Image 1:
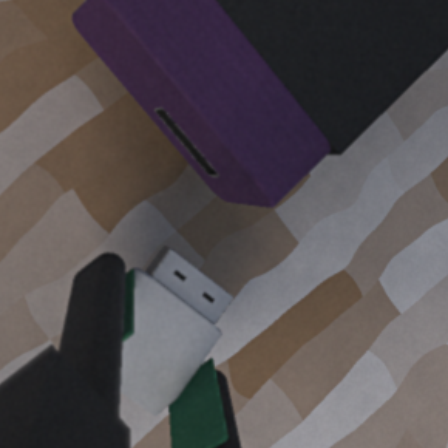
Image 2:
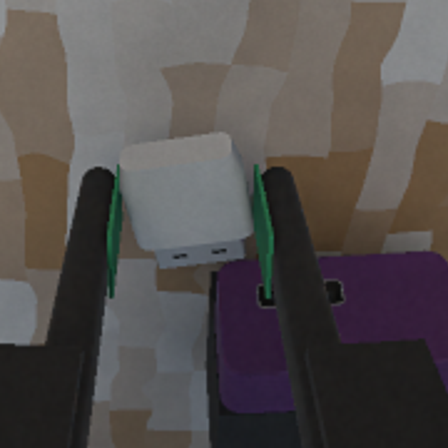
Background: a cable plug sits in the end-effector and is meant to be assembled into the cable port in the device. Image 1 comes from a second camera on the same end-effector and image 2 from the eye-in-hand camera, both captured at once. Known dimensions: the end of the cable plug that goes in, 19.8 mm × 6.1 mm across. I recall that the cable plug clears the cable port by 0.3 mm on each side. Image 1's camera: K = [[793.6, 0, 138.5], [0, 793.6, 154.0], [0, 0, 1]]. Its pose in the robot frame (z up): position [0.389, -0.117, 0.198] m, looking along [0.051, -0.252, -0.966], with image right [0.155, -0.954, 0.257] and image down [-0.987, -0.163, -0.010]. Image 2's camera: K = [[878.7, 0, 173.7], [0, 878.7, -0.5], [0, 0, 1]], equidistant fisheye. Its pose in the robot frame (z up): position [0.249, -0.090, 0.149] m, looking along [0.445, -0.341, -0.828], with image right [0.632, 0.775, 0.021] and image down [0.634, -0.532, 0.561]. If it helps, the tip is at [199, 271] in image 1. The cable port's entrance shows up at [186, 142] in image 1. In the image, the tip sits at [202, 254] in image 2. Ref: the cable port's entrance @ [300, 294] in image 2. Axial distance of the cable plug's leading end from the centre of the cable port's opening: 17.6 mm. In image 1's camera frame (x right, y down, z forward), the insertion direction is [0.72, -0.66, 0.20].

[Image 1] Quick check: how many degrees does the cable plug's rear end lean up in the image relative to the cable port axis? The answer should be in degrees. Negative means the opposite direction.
-10

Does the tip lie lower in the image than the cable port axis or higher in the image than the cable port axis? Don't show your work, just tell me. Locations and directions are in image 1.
Lower

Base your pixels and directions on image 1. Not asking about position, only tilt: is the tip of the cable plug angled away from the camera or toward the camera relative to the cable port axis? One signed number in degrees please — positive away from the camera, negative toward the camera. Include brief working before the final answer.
If it were straight, the cable plug would be seen about 81° from end-on
It's seen about 86° from end-on
Its rear end leans 86 - 81 = 5° away from the camera, so its tip points toward the camera
Answer: -5

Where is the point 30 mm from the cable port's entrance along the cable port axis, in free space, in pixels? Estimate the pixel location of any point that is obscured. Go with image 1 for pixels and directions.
[91, 230]

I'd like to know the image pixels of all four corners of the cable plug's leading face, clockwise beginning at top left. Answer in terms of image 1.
[163, 244], [171, 247], [235, 298], [226, 293]

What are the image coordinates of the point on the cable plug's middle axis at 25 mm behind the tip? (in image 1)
[134, 360]

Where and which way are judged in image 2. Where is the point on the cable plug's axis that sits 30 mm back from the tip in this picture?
[177, 159]

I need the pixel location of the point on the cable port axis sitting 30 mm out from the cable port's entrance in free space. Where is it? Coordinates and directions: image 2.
[314, 211]

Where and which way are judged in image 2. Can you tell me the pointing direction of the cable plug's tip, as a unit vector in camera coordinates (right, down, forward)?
[0.19, 0.83, 0.53]

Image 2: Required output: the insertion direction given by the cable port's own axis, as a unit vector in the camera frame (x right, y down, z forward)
[0.00, 0.83, 0.56]

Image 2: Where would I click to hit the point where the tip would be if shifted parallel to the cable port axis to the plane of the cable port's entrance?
[200, 300]

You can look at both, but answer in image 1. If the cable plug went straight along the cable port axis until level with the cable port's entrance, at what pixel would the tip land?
[252, 219]

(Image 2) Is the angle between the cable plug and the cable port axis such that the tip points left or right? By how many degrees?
Right, 11 degrees

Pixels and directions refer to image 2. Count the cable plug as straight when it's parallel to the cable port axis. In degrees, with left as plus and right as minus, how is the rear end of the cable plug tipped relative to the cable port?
+11°
